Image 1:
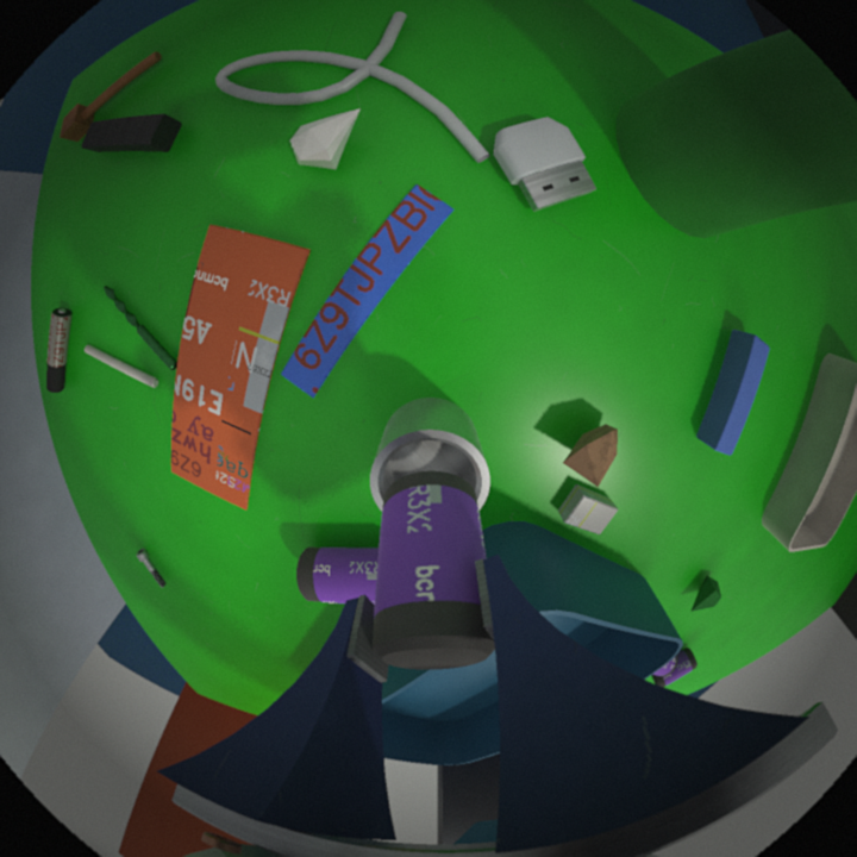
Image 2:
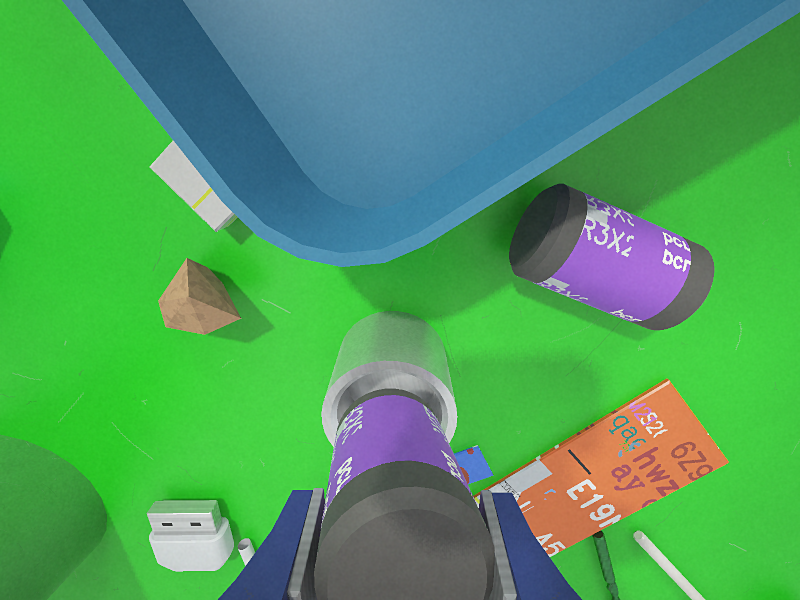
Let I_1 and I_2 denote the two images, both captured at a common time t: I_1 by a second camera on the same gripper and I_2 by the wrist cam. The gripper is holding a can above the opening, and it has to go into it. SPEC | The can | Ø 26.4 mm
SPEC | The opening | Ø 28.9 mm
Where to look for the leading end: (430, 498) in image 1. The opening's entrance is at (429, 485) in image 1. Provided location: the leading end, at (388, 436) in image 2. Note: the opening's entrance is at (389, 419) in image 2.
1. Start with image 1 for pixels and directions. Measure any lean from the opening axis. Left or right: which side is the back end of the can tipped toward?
Right
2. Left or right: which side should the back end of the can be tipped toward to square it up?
Left
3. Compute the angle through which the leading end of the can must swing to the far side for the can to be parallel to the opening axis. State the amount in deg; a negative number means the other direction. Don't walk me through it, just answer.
+16
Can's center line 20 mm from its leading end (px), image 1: (431, 558)
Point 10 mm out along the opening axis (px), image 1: (429, 504)
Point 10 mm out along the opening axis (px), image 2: (387, 446)
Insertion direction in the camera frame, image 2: [0.01, -0.37, 0.93]
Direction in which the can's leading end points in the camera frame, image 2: [-0.09, -0.11, 0.99]
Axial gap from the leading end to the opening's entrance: 7 mm
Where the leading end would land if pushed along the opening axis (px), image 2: (389, 419)
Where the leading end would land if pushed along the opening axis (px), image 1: (430, 486)
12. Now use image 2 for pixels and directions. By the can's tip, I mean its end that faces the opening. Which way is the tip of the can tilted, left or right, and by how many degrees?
Left, 5 degrees
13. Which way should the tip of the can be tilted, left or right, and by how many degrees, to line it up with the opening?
Right, 5 degrees
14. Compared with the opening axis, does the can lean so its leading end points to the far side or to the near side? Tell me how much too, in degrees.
16° to the far side
